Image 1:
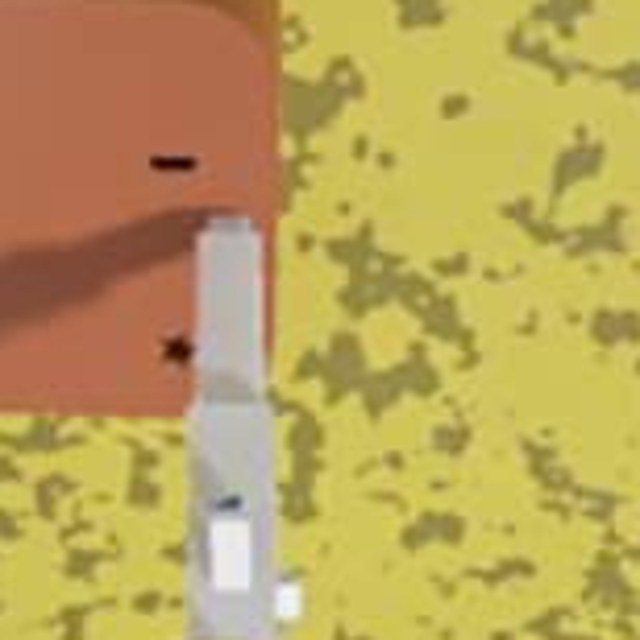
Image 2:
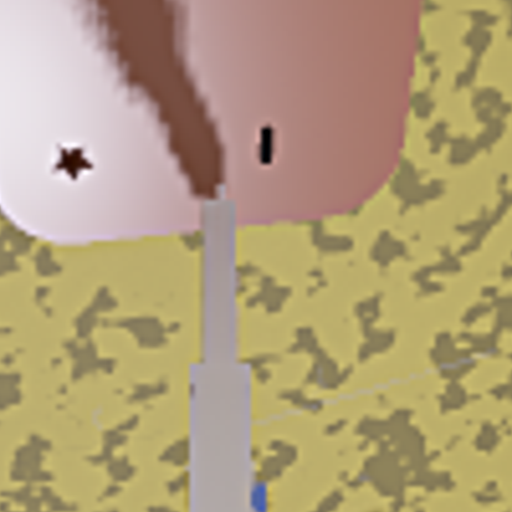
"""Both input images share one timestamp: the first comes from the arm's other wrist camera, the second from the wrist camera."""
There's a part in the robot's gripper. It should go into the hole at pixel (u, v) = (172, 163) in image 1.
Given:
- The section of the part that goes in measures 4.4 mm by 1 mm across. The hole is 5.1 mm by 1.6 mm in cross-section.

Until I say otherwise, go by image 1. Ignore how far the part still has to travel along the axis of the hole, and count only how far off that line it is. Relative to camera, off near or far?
Far

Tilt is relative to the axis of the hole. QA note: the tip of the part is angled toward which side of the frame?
Left

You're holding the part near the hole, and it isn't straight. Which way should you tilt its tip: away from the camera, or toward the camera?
away

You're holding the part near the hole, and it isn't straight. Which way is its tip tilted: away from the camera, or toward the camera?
toward

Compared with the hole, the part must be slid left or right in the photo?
Left

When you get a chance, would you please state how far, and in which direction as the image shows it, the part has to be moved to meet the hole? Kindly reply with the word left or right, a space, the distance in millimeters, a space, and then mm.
left 7 mm

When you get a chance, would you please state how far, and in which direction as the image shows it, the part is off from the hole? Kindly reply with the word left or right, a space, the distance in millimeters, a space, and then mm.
right 7 mm
